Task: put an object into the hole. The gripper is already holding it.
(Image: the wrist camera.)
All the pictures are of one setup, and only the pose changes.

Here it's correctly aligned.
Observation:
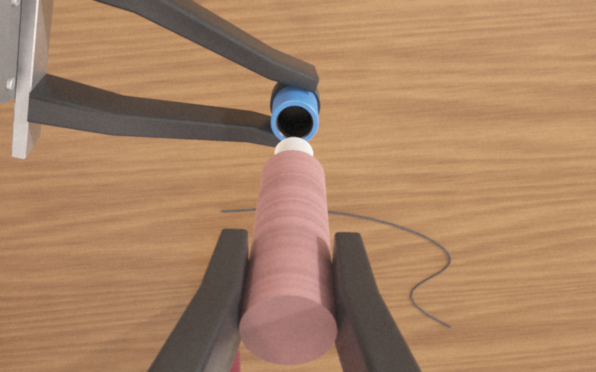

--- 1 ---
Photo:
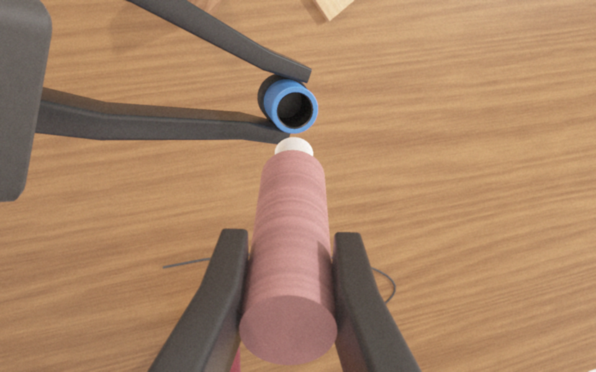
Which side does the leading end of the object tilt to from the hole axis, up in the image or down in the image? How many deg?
Up, 8.9°

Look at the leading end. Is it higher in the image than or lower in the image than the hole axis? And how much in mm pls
Lower, 9.6 mm

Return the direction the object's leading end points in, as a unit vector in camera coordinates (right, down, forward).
[0.01, -0.50, 0.86]

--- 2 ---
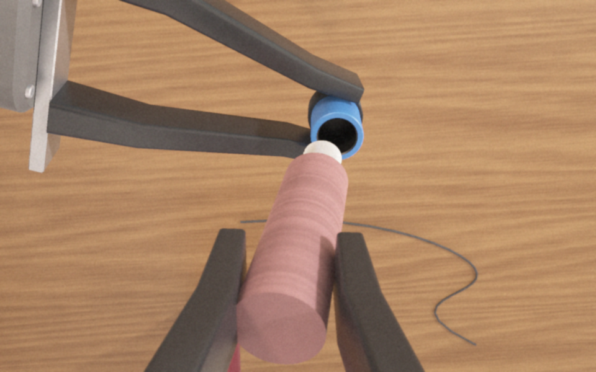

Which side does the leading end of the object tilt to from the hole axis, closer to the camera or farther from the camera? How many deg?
Farther, 1.0°

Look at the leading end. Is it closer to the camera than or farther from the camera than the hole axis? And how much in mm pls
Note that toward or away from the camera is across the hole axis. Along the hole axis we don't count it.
Farther, 3.7 mm

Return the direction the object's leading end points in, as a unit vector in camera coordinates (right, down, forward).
[0.16, -0.48, 0.86]

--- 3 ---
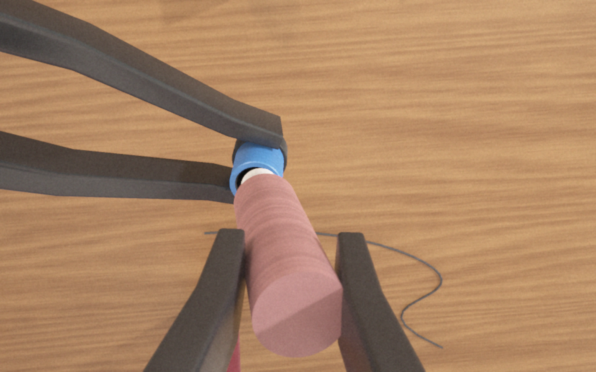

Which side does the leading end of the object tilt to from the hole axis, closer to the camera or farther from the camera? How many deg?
Farther, 13.5°

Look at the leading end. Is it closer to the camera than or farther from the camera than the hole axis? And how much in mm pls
Closer, 1.1 mm

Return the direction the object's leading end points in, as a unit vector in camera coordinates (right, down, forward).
[-0.18, -0.32, 0.93]

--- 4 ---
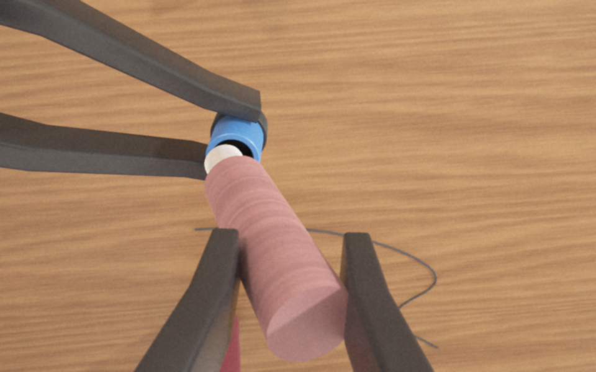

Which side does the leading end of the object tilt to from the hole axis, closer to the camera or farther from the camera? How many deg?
Farther, 7.6°

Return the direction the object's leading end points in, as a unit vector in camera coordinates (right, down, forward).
[-0.35, -0.45, 0.82]

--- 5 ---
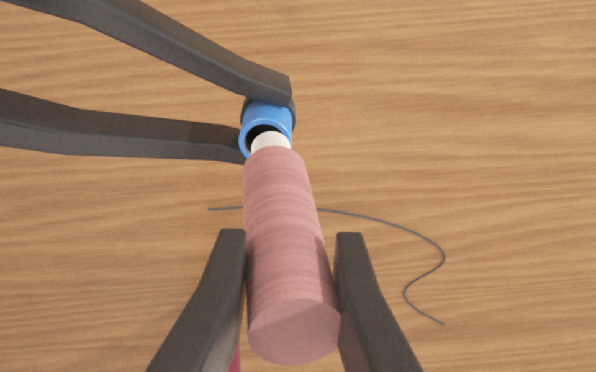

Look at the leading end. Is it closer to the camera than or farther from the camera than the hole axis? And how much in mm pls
Closer, 2.0 mm

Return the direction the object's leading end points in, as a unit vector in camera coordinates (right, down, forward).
[-0.11, -0.54, 0.84]

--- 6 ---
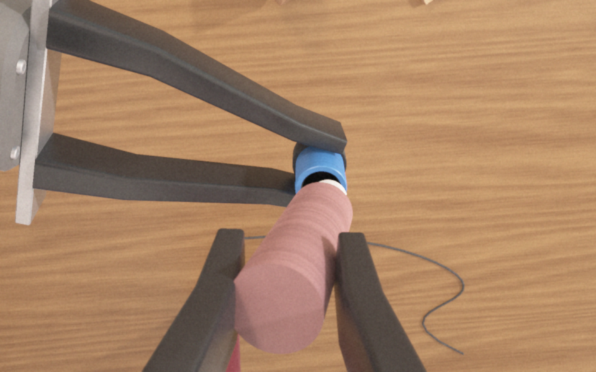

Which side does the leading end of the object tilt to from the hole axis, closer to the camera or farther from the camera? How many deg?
Farther, 16.0°

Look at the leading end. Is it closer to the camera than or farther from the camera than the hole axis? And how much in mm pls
Farther, 0.9 mm

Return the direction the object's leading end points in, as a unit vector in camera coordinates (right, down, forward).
[0.19, -0.26, 0.95]

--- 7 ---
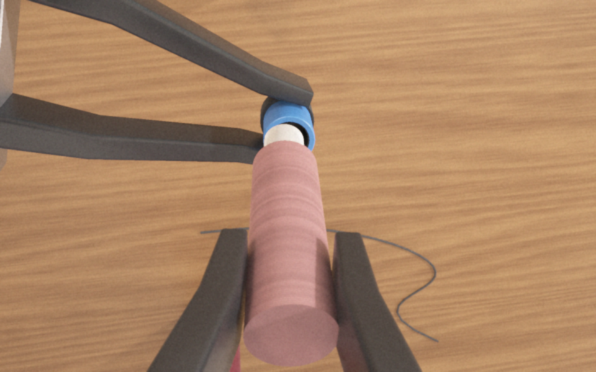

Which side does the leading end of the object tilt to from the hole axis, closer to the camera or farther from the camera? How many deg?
Closer, 6.4°

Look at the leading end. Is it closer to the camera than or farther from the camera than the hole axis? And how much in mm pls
Closer, 5.4 mm

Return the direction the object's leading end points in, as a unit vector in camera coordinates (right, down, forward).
[-0.04, -0.58, 0.82]
